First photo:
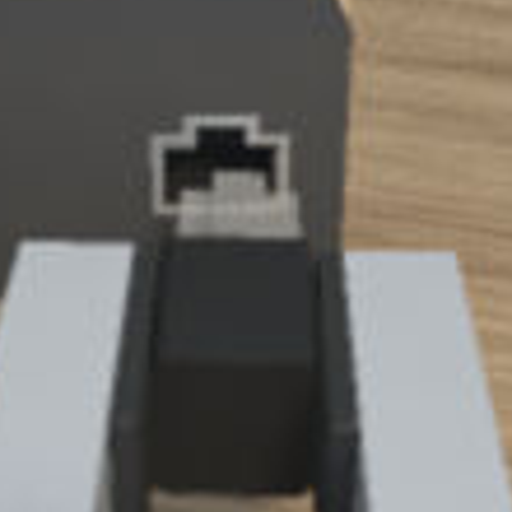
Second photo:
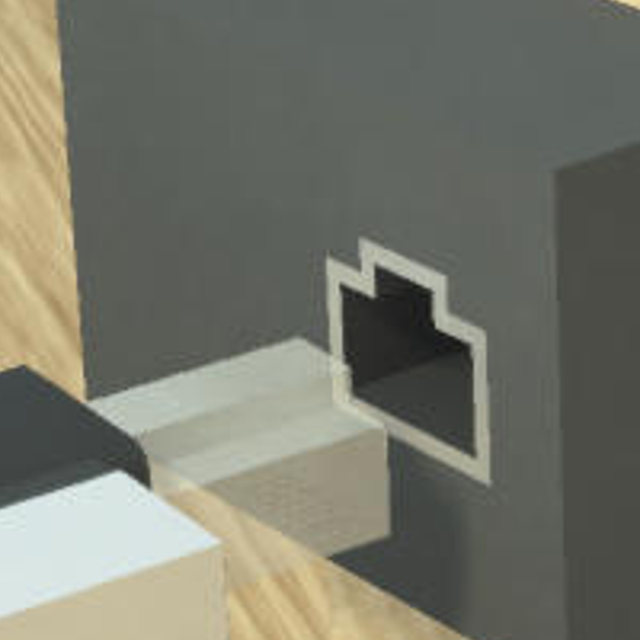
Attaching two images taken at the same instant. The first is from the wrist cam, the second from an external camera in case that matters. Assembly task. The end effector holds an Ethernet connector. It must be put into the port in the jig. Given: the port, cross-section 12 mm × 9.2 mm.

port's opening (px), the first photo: (220, 174)
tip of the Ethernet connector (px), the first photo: (239, 220)
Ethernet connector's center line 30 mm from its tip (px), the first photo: (234, 397)
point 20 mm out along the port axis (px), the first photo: (232, 273)
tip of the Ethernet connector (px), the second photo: (332, 441)
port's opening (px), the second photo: (407, 369)
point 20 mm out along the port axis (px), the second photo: (112, 476)
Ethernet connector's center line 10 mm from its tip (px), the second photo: (176, 492)
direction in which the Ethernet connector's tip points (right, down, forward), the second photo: [0.83, -0.24, 0.50]
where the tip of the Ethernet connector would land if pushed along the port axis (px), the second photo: (425, 407)
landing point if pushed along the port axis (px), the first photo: (234, 189)
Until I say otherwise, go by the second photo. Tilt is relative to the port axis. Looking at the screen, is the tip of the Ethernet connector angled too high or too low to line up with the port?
Too low
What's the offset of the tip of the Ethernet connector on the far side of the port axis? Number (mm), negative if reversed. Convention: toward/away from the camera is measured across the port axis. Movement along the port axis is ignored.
0
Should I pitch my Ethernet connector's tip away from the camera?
Yes.
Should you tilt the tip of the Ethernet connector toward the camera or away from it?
away
